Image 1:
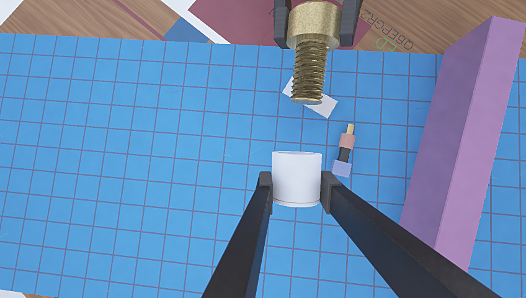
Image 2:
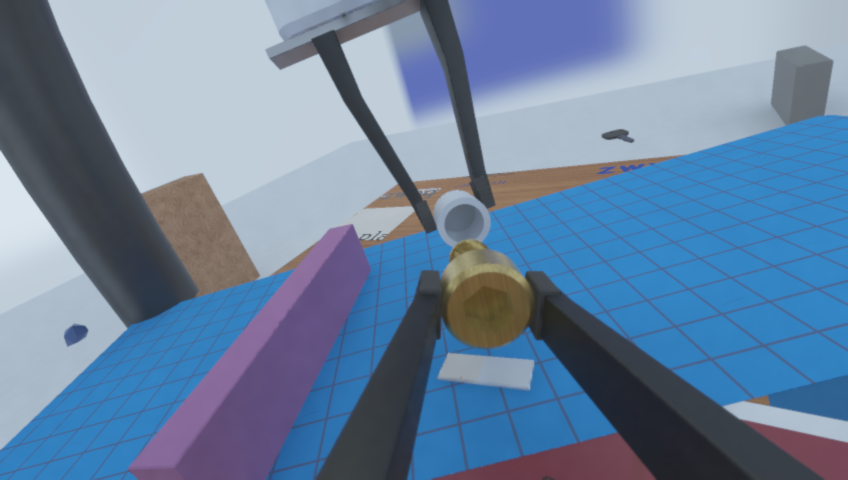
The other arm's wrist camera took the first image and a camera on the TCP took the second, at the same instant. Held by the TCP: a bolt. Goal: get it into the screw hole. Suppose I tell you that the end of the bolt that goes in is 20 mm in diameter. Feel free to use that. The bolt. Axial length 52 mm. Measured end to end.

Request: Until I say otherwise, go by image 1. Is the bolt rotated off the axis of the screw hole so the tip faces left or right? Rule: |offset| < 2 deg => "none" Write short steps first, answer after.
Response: Tip at (305, 102)
50 mm back along its center line: (315, 17)
If it were straight, that would be at (309, 17)
The difference has a component of 5.8 px right
At about 1.72 px/mm, that's 5.8 / 1.72 = 3.4 mm
Its tail end leans asin(3.4 / 50) = 4° that way, so its tip points left
So: left

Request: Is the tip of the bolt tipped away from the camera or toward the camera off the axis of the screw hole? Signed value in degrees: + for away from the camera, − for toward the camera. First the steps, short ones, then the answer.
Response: If it were straight, the bolt would be seen about 98° from end-on
It's seen about 98° from end-on
Its tail end leans 98 - 98 = 0°
So: 0

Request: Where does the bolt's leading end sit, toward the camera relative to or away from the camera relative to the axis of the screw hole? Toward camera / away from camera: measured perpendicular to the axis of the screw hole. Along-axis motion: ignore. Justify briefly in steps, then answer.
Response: Image 1: tip at (305, 102), screw hole at (296, 152)
Image 2: tip at (469, 258), screw hole at (464, 223)
Let g be the gap along the axis, d the offset away from image 1's camera, and s the offset to the right in image 1
s ≈ 4.3 mm
In image 1 it looks 30.7 mm out along the axis: 1.0 g + 0.07 d = 30.7
In image 2 it looks 14.4 mm out along the axis: 0.28 g + 0.86 d - 0.42 s = 14.4
Solving: g = 30.1 mm, d = 9.1 mm
So: away
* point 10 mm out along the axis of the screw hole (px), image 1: (297, 135)
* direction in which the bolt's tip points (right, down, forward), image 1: [-0.09, 0.99, 0.07]
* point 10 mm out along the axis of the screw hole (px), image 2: (467, 228)
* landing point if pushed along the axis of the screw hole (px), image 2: (459, 241)
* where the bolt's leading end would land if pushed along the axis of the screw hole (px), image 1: (303, 152)

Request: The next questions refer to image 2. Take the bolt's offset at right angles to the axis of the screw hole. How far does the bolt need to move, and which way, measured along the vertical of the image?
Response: 9.5 mm toward the top
